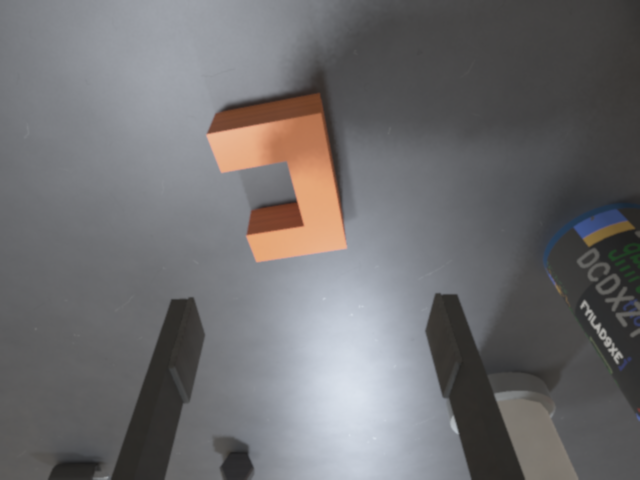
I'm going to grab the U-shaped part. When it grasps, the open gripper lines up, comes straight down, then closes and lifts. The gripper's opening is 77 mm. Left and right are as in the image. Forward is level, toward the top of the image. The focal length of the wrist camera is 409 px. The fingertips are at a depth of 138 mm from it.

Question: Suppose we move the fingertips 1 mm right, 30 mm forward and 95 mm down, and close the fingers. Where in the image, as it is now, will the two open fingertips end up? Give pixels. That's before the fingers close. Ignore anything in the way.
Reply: (231, 112) and (397, 110)

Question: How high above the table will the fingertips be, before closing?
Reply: 5 mm

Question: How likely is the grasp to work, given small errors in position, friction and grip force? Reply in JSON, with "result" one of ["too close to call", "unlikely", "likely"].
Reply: {"result": "unlikely"}

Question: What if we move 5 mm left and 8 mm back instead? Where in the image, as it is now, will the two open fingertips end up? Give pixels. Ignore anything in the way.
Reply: (191, 331) and (412, 327)

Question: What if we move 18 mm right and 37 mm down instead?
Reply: (263, 242) and (452, 239)

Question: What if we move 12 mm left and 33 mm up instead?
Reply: (133, 413) and (414, 407)

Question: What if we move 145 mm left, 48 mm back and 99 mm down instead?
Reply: (2, 239) and (133, 237)

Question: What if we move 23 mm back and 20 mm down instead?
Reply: (220, 314) and (408, 310)

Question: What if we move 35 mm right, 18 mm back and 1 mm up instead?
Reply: (304, 347) and (515, 343)
